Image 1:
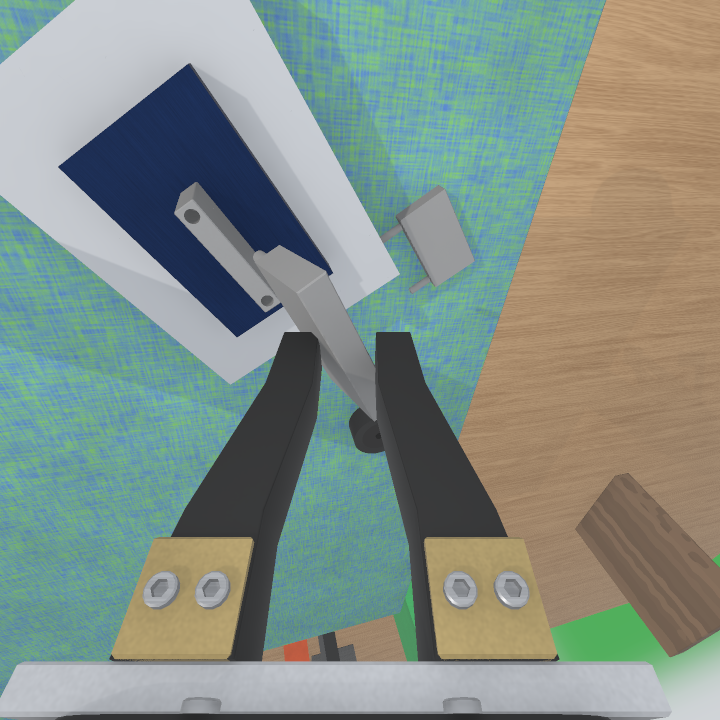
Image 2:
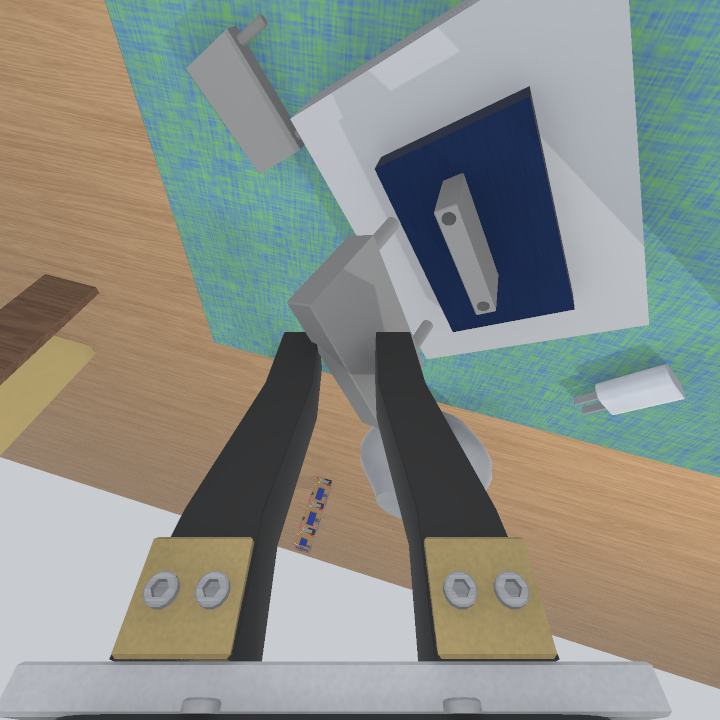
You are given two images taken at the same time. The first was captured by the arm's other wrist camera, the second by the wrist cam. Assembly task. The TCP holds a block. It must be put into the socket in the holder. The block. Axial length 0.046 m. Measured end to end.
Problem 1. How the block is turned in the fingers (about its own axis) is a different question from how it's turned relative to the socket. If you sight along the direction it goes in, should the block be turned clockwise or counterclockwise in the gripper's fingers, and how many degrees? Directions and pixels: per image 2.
Clockwise, 25 degrees
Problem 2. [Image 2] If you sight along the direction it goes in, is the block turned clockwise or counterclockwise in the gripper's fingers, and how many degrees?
Counterclockwise, 25 degrees
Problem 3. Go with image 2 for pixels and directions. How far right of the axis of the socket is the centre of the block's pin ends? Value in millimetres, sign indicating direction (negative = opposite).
-18.5
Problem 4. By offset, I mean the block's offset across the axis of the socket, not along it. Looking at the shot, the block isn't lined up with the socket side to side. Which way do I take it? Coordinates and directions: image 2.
Right
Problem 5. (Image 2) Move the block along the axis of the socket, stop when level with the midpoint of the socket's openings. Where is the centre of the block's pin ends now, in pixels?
(424, 240)
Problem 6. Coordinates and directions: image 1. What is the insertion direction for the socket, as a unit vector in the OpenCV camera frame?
[-0.26, -0.59, 0.76]
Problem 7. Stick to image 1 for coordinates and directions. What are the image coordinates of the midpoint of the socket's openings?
(233, 262)
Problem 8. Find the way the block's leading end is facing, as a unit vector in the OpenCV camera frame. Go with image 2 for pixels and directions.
[0.53, -0.72, 0.46]
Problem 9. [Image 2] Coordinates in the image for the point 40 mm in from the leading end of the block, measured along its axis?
(351, 360)
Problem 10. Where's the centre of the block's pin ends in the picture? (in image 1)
(290, 305)
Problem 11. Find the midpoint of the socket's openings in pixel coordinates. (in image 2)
(467, 266)
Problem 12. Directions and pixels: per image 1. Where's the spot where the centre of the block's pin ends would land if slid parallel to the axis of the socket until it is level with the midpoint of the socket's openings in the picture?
(282, 277)
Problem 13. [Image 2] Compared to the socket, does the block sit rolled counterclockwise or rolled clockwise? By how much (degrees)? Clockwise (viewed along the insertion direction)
clockwise, 7 deg
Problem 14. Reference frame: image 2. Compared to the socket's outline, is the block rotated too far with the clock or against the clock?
with
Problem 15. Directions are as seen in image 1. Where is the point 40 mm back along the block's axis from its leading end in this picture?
(344, 349)
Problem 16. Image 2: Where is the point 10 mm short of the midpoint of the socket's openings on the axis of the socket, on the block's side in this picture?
(464, 281)
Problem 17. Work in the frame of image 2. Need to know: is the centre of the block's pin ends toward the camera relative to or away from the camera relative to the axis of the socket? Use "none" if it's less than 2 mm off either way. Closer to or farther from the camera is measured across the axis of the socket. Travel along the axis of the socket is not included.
toward
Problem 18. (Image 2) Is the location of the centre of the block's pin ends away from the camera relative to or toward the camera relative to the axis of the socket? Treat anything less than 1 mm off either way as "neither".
toward
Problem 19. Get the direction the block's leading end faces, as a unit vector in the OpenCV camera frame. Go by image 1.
[-0.53, -0.43, 0.73]
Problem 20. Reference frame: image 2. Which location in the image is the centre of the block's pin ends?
(413, 278)
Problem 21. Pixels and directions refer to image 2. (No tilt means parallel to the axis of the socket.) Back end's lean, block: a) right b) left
b
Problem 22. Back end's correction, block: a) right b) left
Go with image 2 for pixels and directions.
a
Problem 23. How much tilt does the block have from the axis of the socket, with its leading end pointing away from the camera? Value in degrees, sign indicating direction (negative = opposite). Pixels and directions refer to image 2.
-7
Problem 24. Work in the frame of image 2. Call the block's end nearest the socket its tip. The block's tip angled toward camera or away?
toward
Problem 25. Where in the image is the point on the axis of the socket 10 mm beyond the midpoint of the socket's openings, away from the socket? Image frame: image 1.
(233, 273)
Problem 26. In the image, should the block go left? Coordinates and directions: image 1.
Yes
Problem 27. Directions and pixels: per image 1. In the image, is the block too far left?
No
